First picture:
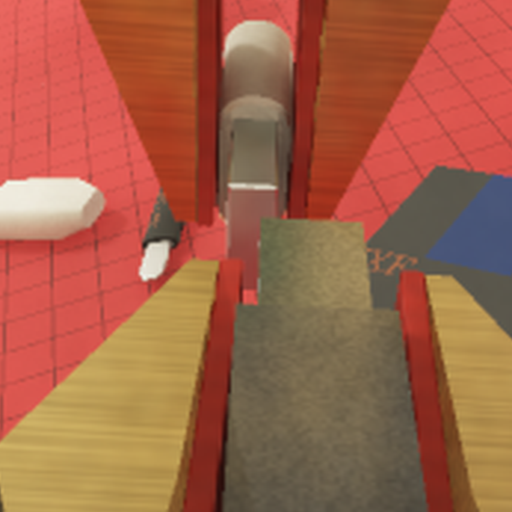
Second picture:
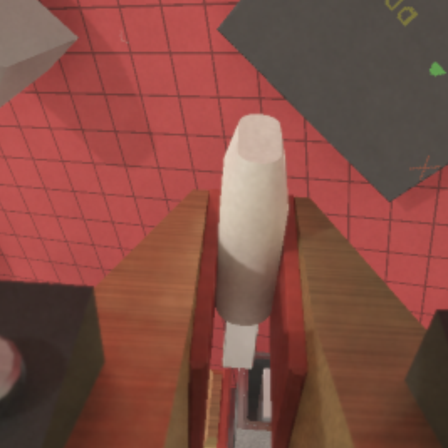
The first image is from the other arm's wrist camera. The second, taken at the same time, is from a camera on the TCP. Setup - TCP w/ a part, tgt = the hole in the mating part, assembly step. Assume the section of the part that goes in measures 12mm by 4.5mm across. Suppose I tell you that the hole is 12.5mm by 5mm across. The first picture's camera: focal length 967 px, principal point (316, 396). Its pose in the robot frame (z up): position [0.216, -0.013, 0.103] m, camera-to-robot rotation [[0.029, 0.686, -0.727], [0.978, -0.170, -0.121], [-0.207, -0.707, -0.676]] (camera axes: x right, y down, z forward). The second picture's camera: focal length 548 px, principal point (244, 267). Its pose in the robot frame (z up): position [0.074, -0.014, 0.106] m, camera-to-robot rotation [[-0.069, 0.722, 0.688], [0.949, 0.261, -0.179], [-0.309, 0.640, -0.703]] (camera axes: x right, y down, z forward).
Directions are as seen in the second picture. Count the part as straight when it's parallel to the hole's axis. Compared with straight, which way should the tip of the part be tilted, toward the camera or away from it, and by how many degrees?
Toward the camera, 3°

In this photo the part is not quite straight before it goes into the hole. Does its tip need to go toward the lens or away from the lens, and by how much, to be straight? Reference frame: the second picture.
Toward the lens, 3°

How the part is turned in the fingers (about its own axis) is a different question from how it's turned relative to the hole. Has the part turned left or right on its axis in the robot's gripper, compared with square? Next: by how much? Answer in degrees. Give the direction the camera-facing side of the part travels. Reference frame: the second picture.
0 degrees

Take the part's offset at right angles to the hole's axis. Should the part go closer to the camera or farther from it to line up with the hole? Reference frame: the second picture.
Closer

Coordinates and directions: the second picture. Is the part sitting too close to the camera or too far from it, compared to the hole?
Too far

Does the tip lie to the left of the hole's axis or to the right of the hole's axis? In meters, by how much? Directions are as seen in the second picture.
Left, 0.0050 m

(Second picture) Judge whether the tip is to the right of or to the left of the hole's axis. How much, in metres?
Left, 0.0050 m
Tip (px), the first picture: (250, 241)
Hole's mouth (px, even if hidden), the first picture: (305, 299)
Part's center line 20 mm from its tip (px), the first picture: (255, 130)
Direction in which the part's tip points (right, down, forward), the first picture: [0.02, 0.71, -0.71]
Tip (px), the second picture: (238, 336)
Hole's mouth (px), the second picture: (262, 388)
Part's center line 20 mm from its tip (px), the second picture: (248, 241)
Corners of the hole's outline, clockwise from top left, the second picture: (248, 358), (277, 360), (278, 423), (246, 420)
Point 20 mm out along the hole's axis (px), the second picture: (276, 306)
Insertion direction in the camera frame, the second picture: [-0.08, 0.73, 0.67]
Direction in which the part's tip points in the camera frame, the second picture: [-0.07, 0.70, 0.71]
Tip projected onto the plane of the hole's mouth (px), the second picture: (234, 378)
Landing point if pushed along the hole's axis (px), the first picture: (247, 313)
